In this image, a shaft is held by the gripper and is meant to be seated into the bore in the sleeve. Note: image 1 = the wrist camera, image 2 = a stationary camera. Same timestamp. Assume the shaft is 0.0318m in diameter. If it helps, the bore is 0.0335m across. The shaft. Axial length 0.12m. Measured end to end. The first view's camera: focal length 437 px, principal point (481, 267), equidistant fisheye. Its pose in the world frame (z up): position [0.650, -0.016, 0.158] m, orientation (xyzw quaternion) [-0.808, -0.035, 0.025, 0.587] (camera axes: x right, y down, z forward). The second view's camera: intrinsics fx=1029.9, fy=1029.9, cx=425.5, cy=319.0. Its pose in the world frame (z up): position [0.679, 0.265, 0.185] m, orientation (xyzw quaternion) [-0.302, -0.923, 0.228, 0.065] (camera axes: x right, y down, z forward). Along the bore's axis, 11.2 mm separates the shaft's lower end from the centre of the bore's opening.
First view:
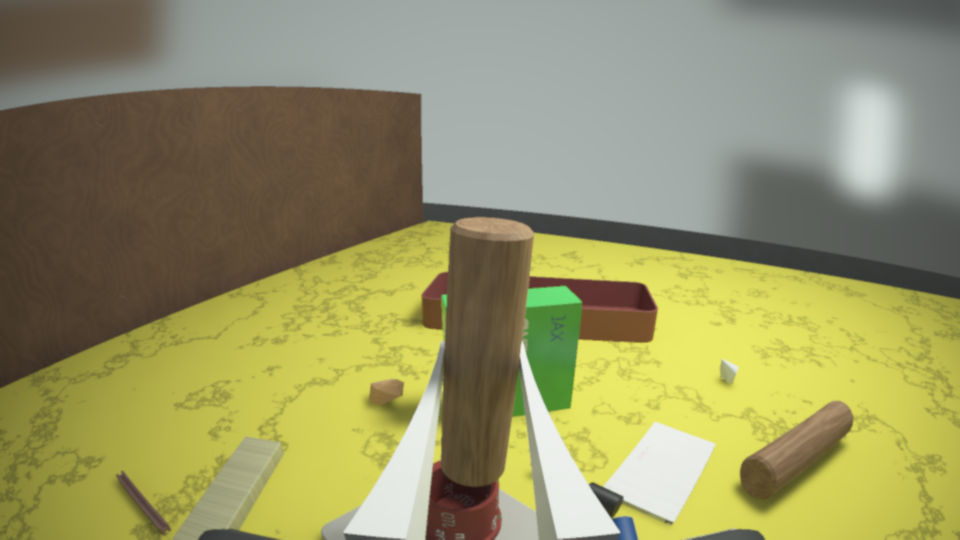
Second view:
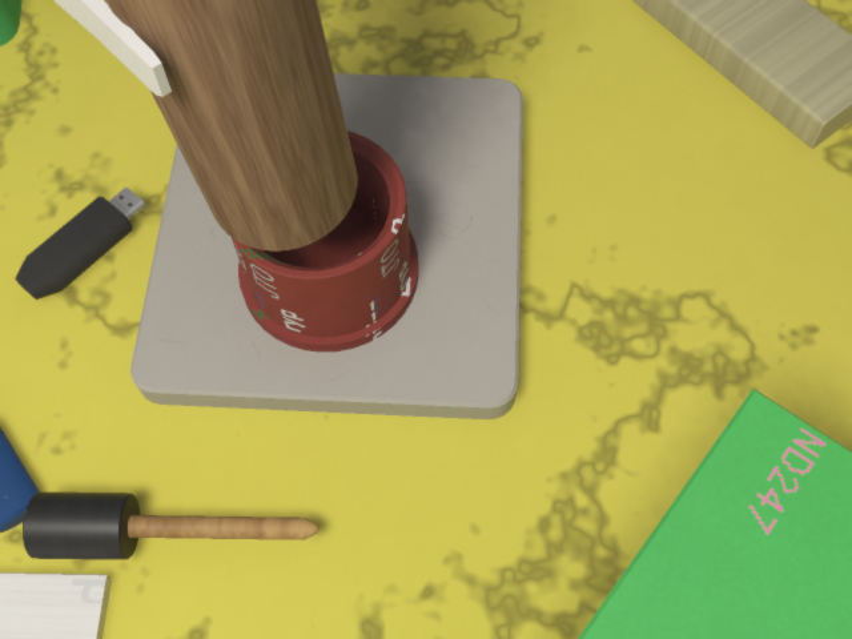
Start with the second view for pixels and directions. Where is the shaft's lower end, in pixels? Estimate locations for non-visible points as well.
(284, 189)
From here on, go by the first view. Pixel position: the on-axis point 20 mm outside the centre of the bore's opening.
(457, 454)
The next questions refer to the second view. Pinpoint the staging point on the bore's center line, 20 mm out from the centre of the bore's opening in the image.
(304, 144)
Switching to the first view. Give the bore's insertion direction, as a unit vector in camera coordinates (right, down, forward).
[0.00, 0.95, 0.31]
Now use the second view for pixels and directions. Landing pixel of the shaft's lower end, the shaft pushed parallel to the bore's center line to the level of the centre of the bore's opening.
(291, 218)
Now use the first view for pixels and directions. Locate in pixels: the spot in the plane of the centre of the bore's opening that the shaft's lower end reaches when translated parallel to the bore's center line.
(473, 481)
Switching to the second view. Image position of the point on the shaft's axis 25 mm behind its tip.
(259, 120)
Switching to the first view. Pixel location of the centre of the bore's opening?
(458, 482)
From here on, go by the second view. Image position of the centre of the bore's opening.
(315, 199)
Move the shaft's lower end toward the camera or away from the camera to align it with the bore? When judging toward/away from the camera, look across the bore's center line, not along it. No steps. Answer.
Away
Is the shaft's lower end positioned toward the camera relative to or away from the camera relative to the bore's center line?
Toward
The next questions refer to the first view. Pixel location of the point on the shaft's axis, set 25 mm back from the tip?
(476, 428)
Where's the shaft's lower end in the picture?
(472, 466)
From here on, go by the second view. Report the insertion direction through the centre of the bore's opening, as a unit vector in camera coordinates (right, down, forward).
[0.02, 0.46, 0.89]
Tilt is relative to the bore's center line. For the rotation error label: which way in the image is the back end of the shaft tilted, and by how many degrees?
Left, 3°
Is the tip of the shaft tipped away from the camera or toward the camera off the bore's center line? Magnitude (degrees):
2° away
